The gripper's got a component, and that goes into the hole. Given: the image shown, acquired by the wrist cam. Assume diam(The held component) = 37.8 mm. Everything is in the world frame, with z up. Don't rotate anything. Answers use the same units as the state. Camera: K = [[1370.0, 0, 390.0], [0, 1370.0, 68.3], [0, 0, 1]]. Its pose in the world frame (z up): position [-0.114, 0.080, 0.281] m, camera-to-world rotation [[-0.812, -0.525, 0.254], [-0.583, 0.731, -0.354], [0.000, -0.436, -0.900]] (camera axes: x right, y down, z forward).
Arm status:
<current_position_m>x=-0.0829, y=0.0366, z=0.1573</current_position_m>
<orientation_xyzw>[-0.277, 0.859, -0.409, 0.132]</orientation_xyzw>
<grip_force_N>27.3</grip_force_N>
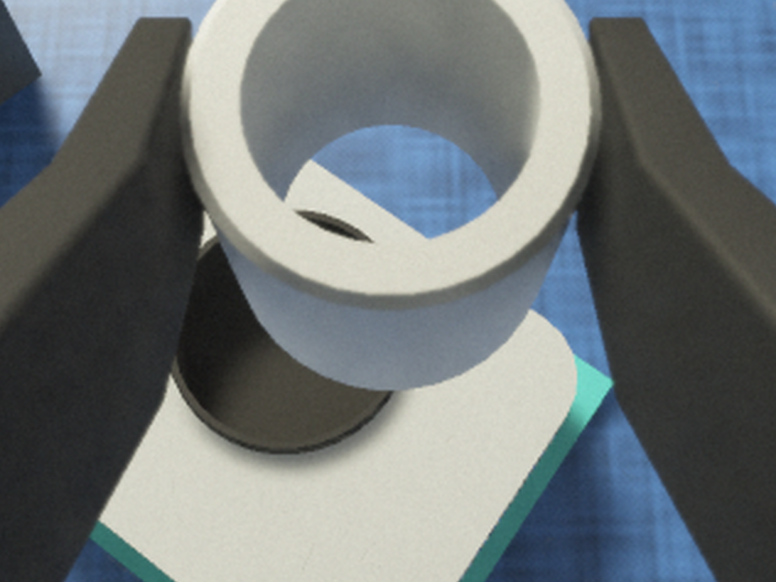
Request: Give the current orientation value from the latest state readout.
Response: [-0.277, 0.859, -0.409, 0.132]
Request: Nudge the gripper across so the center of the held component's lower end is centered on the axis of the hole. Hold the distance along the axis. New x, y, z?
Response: x=-0.0652, y=0.0413, z=0.1573
